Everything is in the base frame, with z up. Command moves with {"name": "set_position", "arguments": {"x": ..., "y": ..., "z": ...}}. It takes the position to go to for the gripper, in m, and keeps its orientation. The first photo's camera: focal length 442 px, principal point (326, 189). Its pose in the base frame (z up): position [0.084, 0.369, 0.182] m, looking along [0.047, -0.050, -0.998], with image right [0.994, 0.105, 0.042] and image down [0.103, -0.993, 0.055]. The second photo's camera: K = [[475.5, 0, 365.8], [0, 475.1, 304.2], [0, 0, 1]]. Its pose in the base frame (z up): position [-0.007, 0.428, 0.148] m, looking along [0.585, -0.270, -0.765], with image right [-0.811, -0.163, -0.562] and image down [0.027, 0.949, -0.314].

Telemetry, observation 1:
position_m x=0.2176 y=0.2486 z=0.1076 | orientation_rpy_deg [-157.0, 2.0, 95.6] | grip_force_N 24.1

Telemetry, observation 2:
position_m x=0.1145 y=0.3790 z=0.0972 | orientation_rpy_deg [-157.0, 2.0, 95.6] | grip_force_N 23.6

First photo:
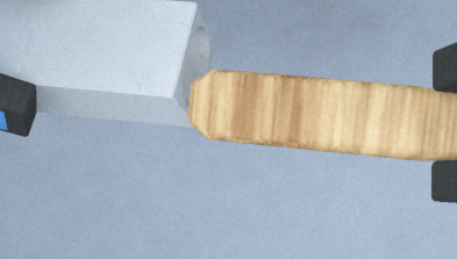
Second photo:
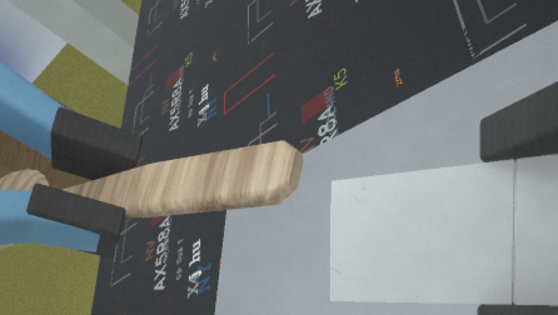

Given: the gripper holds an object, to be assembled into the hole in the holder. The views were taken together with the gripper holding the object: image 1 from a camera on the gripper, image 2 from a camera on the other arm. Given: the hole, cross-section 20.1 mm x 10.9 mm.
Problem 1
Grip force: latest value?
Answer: 23.6 N
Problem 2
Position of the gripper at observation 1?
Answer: x=0.2176 y=0.2486 z=0.1076
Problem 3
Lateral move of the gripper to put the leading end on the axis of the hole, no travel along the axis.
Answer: {"name": "set_position", "arguments": {"x": 0.1166, "y": 0.3889, "z": 0.0828}}
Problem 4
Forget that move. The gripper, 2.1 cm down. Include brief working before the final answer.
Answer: Now at x=0.1145 y=0.3790 z=0.0972
Move by x=0.0000 y=0.0000 z=-0.0210
x: 0.1145 + 0.0000 = 0.1145
y: 0.3790 + 0.0000 = 0.3790
z: 0.0972 - 0.0210 = 0.0762
Answer: {"name": "set_position", "arguments": {"x": 0.1145, "y": 0.3790, "z": 0.0762}}
